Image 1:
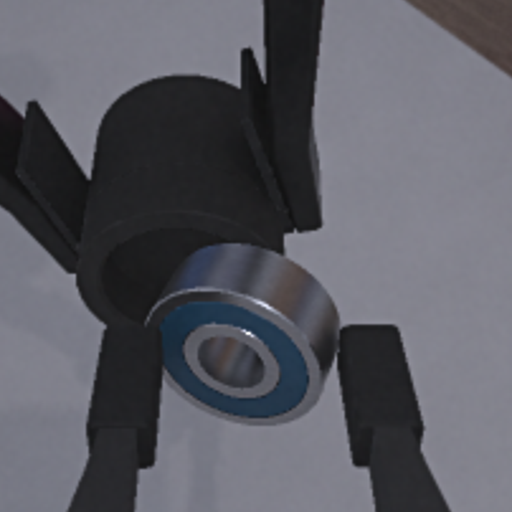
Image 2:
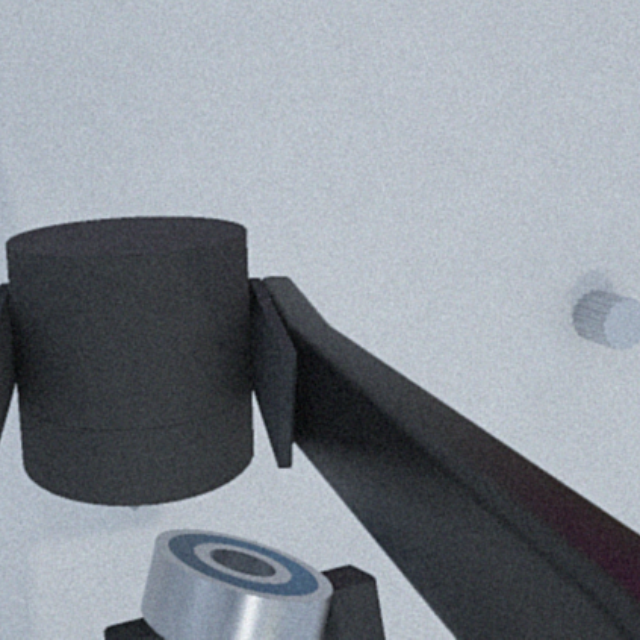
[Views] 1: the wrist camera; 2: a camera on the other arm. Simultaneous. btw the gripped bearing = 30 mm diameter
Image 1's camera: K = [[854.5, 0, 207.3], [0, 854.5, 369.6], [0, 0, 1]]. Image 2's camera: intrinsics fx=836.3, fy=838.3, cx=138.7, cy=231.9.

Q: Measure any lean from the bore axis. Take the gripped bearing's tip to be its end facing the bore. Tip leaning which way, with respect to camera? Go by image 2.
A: Away from the camera.
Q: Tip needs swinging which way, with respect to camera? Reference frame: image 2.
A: Toward the camera.
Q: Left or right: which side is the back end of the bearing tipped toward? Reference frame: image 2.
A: Left
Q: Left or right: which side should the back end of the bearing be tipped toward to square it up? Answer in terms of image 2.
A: Right
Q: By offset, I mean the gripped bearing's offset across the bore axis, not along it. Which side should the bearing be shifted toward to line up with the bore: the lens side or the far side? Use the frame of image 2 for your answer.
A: the far side
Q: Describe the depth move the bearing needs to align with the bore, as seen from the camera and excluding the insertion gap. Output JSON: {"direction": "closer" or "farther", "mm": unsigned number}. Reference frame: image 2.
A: {"direction": "farther", "mm": 7.1}
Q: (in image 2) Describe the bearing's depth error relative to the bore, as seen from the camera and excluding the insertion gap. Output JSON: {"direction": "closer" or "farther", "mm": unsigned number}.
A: {"direction": "closer", "mm": 7.1}
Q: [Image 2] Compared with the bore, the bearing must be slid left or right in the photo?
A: Left
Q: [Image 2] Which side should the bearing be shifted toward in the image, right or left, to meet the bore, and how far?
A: Left, 16.7 mm
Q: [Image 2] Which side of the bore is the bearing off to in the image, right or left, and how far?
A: Right, 16.7 mm
